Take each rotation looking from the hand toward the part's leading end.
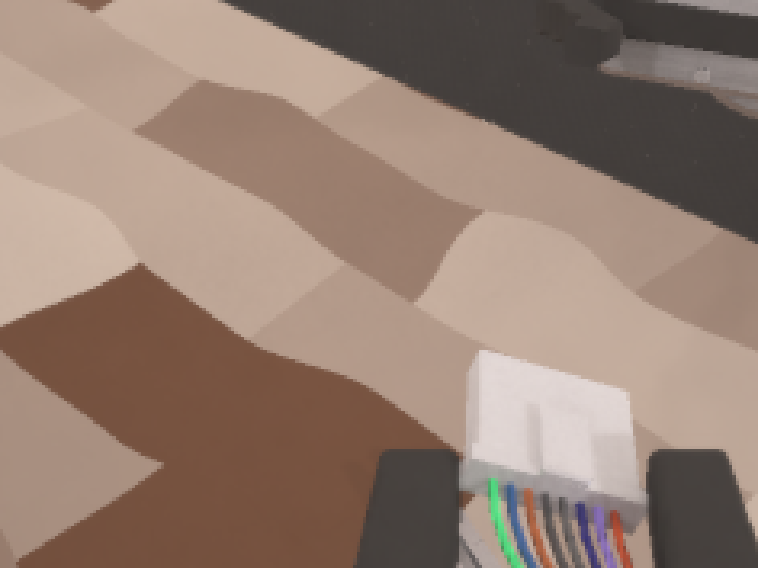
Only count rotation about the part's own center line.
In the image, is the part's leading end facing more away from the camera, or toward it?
away

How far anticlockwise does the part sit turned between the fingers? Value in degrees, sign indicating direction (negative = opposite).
-22

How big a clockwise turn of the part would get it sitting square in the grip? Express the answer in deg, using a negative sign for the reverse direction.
-22
